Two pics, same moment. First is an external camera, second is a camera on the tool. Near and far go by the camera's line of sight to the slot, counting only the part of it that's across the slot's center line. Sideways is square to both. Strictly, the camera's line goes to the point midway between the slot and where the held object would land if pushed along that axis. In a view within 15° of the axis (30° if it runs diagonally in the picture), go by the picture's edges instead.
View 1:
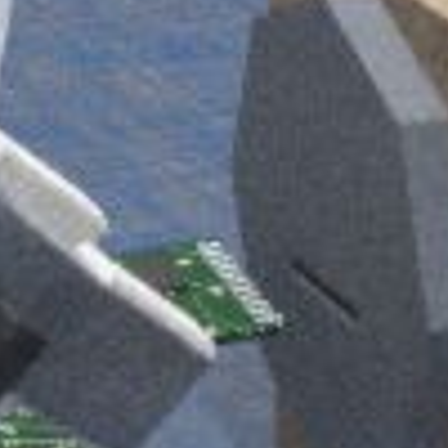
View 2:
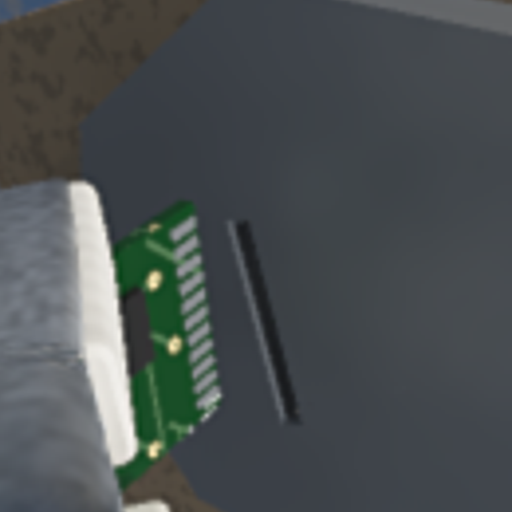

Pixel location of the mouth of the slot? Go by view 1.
(323, 291)

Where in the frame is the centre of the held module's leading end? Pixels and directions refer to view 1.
(250, 283)

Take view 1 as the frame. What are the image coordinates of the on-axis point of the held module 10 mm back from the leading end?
(189, 295)

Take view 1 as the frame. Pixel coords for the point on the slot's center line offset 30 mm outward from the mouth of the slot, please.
(132, 317)

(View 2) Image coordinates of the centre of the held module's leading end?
(203, 306)

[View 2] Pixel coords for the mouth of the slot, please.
(266, 326)

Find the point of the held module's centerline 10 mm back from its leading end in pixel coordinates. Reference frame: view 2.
(142, 354)

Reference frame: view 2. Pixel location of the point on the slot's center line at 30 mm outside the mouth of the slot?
(88, 468)

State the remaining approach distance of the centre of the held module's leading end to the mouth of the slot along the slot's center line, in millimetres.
9 mm

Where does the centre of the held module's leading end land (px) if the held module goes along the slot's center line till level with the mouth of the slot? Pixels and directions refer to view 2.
(251, 271)

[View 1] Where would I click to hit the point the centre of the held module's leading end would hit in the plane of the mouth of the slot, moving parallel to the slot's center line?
(305, 276)

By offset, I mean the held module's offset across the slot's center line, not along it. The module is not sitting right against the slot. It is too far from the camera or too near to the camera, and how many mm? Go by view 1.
Too far from the camera, by 6 mm.

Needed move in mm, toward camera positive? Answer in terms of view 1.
6 mm

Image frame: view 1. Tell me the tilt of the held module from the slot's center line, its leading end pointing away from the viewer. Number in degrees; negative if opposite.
+2

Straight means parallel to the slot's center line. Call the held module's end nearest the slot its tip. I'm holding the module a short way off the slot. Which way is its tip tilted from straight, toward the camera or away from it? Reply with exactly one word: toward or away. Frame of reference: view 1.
away

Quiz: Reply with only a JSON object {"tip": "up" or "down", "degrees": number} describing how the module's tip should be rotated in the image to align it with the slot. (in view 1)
{"tip": "down", "degrees": 3}

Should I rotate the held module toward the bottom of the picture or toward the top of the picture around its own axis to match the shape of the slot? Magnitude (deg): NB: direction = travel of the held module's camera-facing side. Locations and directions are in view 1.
Up, 13 deg

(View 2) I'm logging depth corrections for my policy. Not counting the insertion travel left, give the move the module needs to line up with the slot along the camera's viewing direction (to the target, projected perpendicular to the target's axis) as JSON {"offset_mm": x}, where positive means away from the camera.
{"offset_mm": 3}

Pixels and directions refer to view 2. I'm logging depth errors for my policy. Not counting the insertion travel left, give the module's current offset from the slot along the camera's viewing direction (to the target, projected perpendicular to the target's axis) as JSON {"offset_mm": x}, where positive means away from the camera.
{"offset_mm": -3}

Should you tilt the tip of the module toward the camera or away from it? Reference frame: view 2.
away
